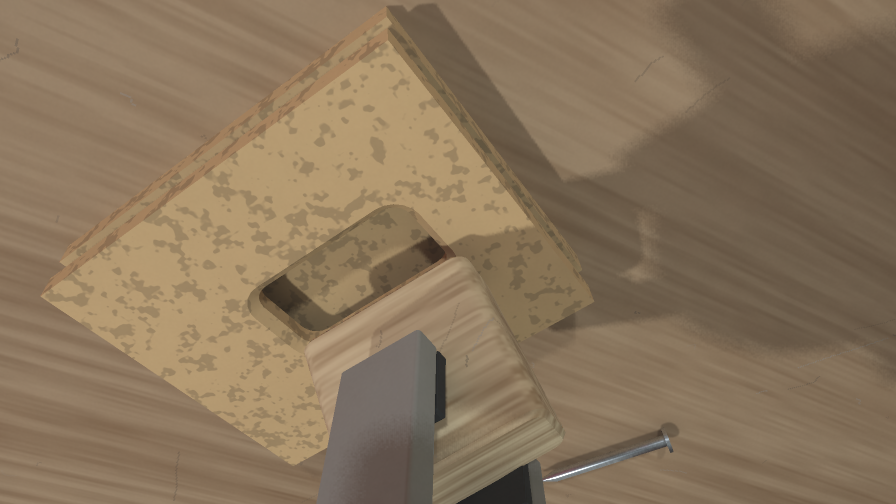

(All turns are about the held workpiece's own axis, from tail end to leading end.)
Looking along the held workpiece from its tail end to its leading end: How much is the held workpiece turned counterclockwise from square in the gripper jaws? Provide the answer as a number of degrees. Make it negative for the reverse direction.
-6

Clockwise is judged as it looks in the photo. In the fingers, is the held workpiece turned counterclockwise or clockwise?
clockwise

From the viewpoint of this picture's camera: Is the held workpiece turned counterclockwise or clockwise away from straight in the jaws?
clockwise

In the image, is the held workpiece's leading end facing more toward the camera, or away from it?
away

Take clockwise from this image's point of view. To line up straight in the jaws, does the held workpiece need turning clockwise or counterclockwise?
counterclockwise
